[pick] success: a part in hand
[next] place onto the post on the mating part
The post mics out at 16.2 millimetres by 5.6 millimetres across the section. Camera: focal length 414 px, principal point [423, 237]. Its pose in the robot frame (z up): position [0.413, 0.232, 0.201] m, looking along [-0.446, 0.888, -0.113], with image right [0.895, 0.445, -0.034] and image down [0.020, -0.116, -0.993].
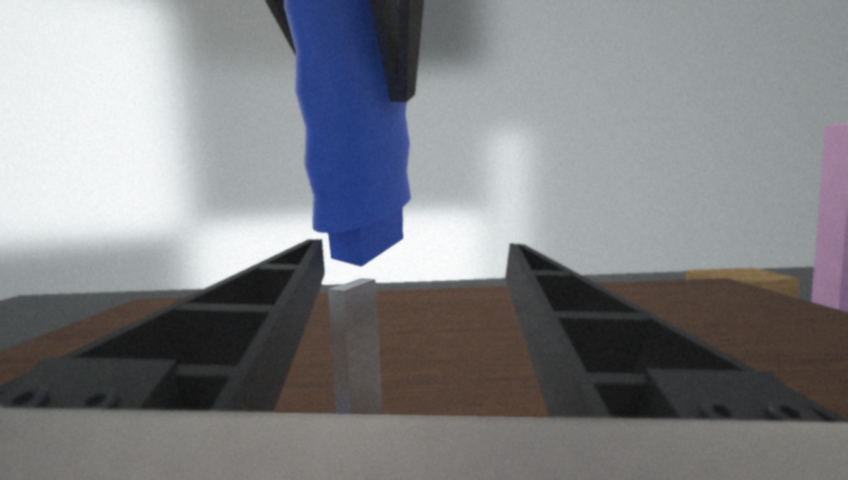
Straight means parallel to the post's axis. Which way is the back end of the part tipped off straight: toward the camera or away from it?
The back end is tipped toward the camera.

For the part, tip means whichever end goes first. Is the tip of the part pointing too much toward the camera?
No

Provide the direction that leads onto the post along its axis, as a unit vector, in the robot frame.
[0.00, 0.00, -1.00]

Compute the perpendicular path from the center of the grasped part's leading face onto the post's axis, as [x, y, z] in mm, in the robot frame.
[-4.6, -2.4, 0.0]

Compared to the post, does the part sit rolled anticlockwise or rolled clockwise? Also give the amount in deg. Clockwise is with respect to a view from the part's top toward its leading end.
Clockwise, 3 deg

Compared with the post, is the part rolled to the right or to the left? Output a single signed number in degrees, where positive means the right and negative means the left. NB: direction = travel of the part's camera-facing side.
-3

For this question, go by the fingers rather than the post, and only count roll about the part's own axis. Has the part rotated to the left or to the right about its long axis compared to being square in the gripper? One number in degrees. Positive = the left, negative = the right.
2

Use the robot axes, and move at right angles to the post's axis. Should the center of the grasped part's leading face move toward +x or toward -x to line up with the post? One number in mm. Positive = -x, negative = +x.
4.6

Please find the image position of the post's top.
[353, 283]

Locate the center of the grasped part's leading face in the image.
[368, 248]

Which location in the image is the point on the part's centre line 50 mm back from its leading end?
[356, 66]

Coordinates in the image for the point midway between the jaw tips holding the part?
[364, 95]

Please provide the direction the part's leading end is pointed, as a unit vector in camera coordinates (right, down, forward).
[0.01, 0.92, 0.40]

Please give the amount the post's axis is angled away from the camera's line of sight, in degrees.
78 deg

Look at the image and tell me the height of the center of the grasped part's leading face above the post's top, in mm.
10.3 mm

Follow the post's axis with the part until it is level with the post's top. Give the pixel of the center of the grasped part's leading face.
[370, 282]

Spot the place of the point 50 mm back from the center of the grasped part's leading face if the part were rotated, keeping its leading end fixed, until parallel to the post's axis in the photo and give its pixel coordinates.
[360, 73]
